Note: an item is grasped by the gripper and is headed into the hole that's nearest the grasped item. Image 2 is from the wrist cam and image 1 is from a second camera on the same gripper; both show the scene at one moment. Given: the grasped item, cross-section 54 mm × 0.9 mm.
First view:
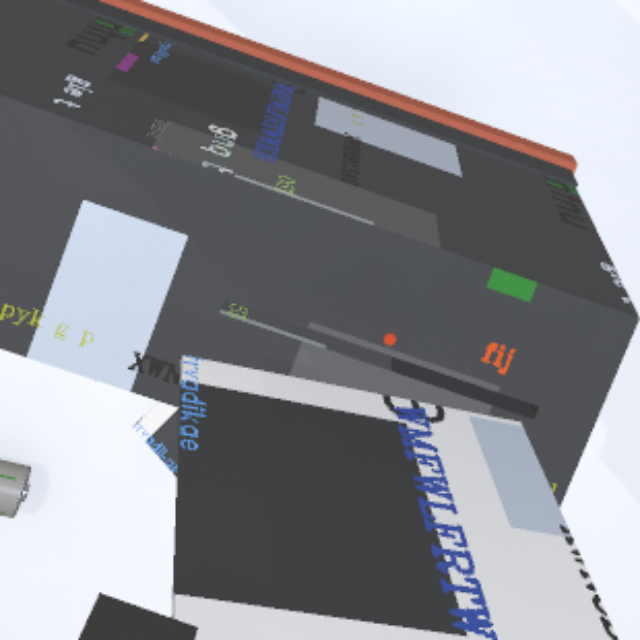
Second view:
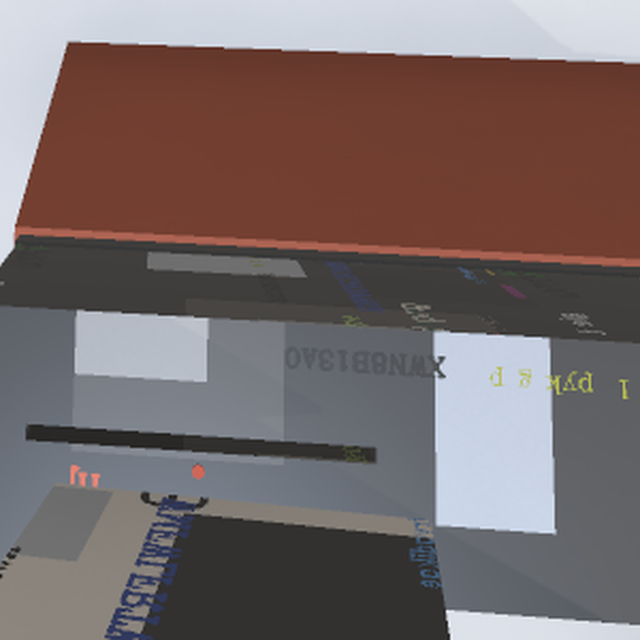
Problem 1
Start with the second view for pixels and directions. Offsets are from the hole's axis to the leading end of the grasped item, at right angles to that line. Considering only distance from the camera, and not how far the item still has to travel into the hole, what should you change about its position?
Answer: Move it closer to the camera
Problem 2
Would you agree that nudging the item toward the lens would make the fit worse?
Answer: No
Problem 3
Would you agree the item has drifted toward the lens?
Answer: No
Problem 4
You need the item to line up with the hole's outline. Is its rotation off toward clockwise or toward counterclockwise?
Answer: It's off toward counterclockwise.
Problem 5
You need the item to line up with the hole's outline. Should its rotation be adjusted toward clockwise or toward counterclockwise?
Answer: It should be adjusted toward clockwise.
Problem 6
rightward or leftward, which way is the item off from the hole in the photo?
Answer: rightward
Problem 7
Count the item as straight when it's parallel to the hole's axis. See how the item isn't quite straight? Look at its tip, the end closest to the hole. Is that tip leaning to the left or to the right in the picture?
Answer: Right
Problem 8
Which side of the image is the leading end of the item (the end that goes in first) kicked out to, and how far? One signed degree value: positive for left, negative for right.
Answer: -9°
